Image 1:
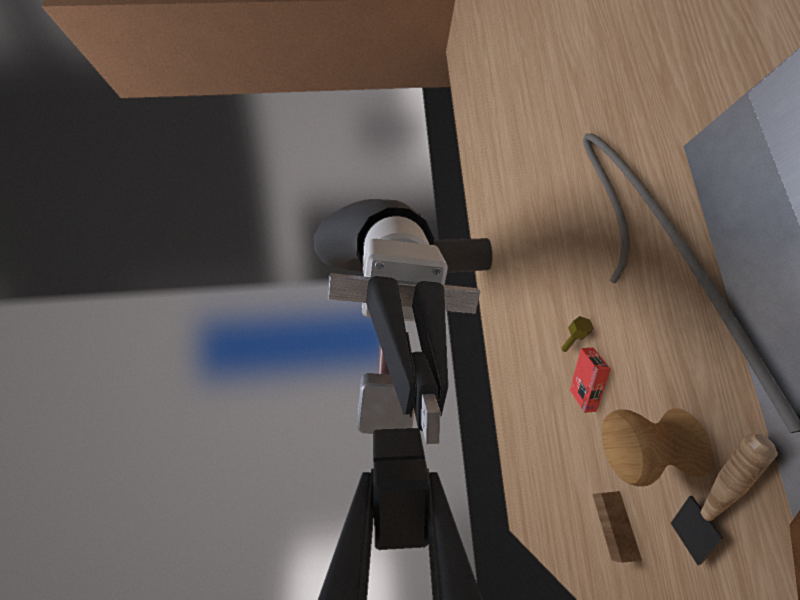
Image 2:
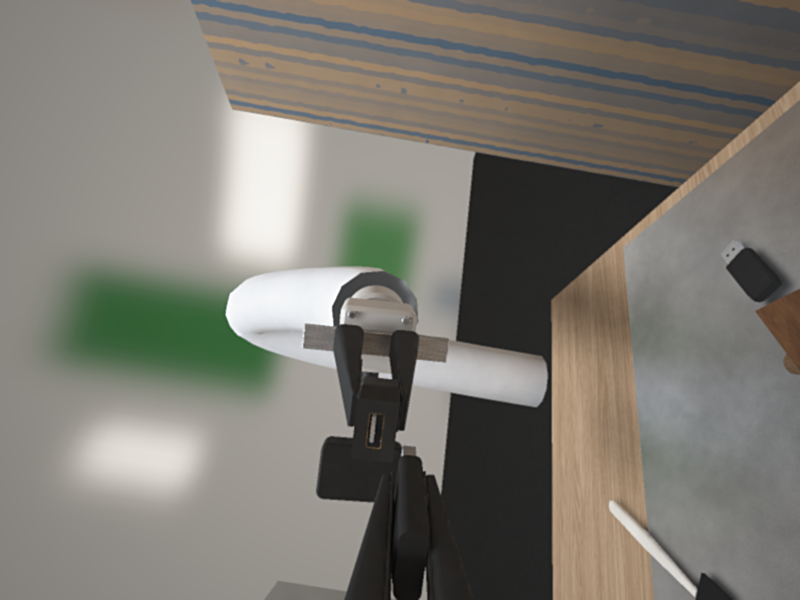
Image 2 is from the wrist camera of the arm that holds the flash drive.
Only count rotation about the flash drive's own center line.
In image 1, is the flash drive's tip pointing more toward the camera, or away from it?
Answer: Toward
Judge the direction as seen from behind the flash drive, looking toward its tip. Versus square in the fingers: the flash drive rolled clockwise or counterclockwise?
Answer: Clockwise
